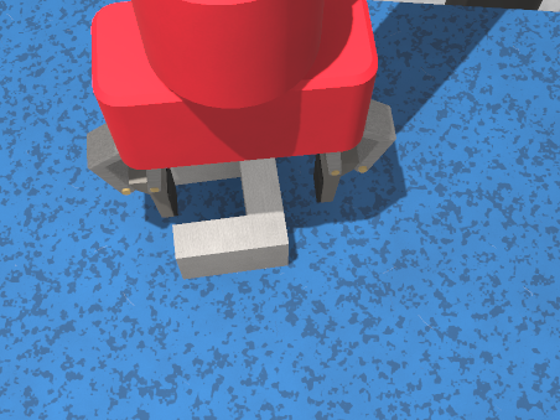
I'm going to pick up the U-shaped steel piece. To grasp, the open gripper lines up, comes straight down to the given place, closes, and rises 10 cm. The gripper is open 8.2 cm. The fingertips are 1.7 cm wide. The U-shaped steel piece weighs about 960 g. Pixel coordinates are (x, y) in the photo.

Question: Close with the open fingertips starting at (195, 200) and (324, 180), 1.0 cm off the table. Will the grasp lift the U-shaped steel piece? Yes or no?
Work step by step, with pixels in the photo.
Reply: Way in: clear.
The fingers overlap it by 2.3 cm from their tips.
Width at the pads: 2.1 cm
Once gripped, the pads press on it head-on.
Weight: about 960 g
Center of mass: (234, 196), 1.6 cm horizontally from the middle of where it's gripped
The pads can hold that.
Answer: Yes
